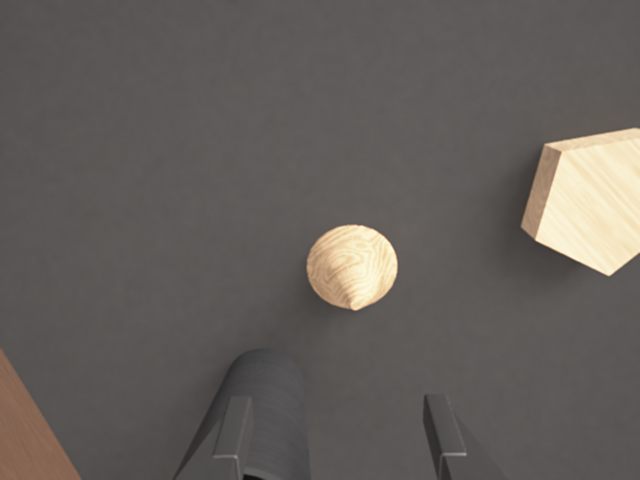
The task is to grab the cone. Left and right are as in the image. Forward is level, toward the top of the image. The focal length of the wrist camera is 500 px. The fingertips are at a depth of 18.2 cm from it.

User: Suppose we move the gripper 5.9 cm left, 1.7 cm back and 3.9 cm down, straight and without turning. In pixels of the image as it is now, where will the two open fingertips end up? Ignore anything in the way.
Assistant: (137, 380) and (273, 379)

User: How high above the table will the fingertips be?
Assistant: 6.0 cm

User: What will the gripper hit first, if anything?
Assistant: Nothing

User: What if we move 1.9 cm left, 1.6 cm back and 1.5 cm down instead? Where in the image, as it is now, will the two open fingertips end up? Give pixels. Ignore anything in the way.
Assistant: (214, 417) and (367, 416)

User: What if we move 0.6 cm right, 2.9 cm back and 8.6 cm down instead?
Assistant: (289, 348) and (403, 346)

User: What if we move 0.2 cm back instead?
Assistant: (253, 415) and (422, 413)
